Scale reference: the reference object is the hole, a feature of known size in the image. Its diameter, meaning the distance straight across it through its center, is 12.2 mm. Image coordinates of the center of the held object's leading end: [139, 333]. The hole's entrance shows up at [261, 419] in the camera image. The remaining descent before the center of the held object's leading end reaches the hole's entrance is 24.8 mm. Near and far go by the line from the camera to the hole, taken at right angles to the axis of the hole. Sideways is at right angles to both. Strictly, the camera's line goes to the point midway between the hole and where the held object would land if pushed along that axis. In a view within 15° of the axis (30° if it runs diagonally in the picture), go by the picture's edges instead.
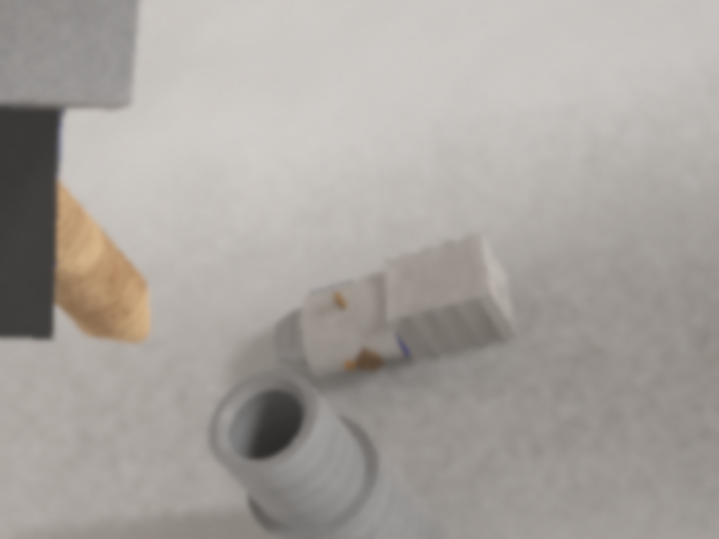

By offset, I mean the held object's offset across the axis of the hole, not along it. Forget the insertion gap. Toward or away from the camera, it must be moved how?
Toward the camera
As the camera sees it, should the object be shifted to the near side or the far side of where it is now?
the near side
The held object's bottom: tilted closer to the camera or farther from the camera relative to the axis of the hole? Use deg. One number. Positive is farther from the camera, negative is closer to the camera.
0
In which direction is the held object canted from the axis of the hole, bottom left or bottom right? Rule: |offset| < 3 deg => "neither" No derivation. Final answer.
neither
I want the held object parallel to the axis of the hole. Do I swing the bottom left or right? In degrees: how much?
0 deg
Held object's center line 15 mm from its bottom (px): [77, 265]
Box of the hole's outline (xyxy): [224, 384, 299, 455]
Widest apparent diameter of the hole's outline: 82 px
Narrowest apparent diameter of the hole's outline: 61 px
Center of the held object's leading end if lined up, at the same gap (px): [171, 317]
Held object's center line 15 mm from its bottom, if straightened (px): [77, 265]
